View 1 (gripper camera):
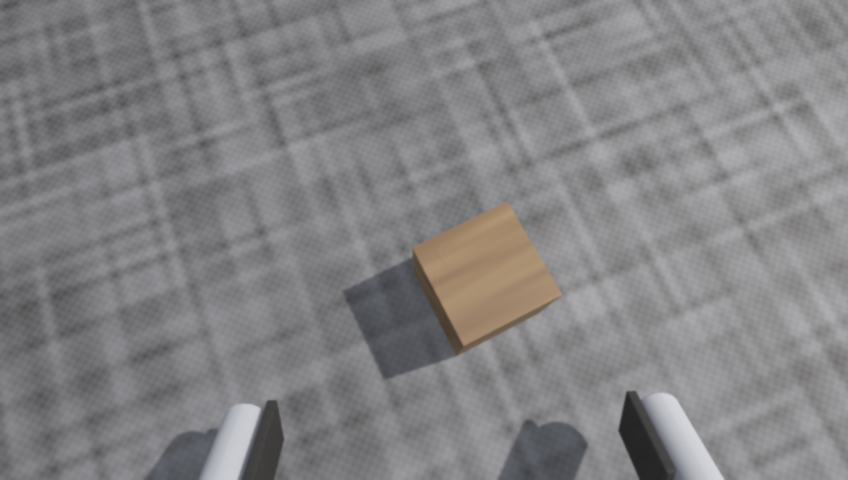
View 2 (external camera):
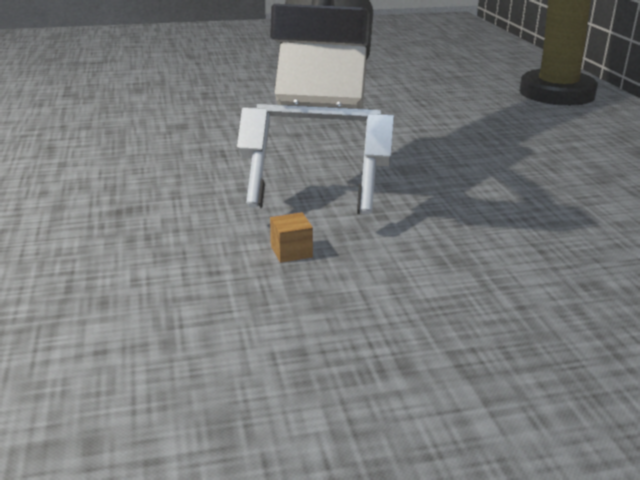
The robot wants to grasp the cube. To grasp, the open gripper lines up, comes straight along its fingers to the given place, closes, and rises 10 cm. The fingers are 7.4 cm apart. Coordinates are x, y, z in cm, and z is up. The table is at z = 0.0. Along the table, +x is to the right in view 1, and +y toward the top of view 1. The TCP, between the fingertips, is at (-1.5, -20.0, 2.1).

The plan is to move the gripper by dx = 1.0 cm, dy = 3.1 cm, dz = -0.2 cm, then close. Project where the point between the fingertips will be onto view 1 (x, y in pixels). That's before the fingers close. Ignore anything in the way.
(490, 276)

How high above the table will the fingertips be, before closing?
1.9 cm

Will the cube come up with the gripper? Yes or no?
Yes

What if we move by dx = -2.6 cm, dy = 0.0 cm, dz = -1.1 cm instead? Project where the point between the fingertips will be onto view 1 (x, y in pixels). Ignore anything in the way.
(341, 413)

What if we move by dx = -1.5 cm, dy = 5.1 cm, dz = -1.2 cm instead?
(391, 212)
